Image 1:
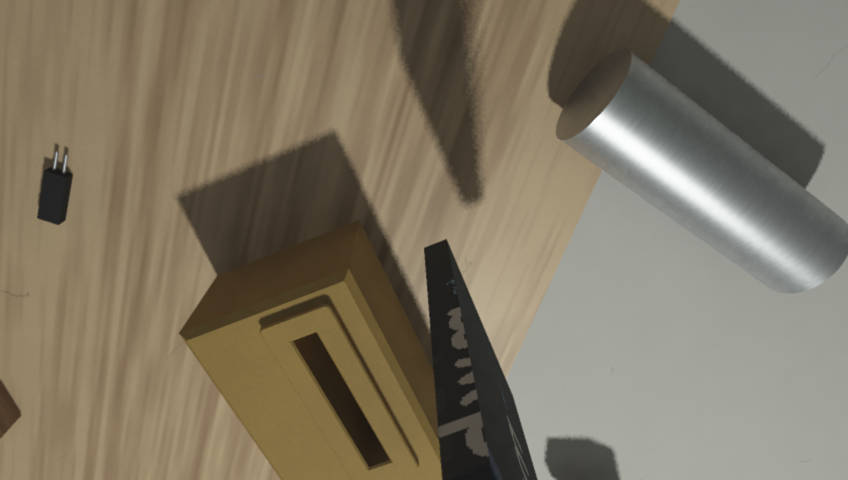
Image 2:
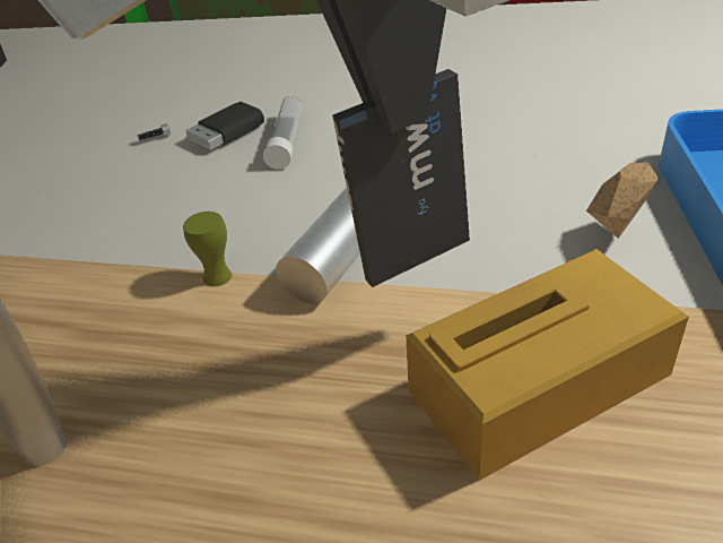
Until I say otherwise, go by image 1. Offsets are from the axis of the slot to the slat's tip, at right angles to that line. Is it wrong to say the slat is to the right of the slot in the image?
No
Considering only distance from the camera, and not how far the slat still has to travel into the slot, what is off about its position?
It is too close to the camera
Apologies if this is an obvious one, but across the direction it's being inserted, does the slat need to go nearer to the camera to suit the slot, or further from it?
further
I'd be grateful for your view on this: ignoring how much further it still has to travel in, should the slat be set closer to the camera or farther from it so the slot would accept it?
farther
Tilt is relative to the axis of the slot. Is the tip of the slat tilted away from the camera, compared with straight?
Yes
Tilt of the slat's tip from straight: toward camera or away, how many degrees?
Away, 4.5°
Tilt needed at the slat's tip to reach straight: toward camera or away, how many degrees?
Toward, 4.5°
